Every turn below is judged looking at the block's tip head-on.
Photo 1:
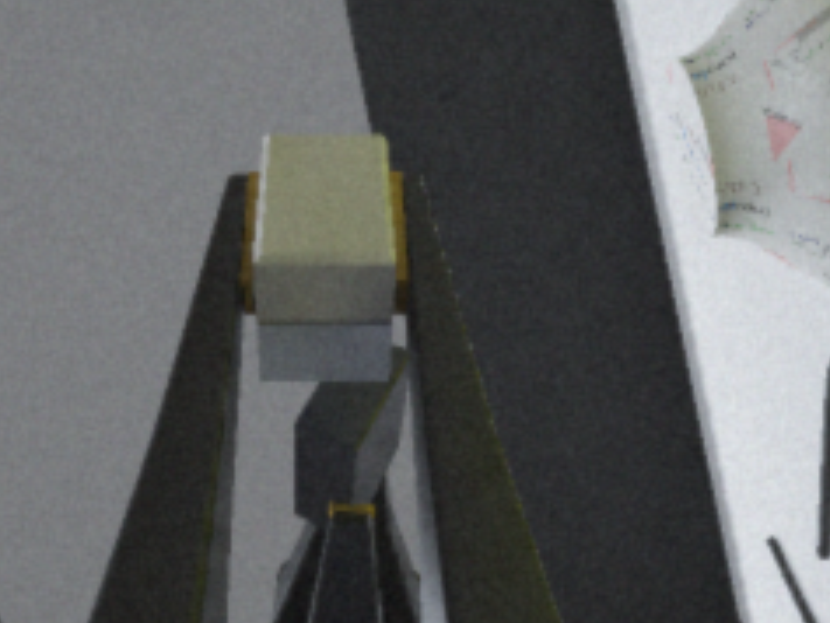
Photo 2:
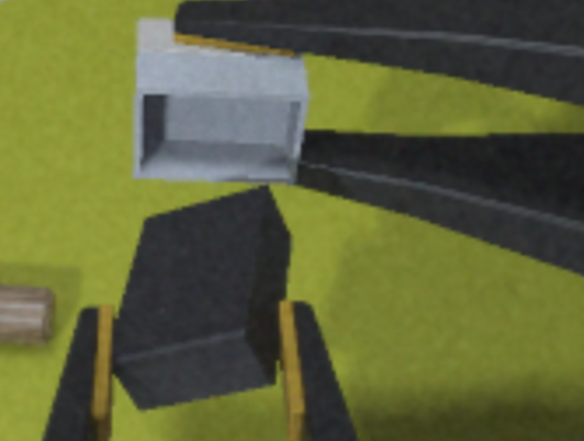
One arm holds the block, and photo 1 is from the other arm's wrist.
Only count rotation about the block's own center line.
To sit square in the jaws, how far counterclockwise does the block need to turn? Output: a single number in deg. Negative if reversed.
+23

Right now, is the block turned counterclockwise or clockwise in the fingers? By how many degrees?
clockwise, 23°
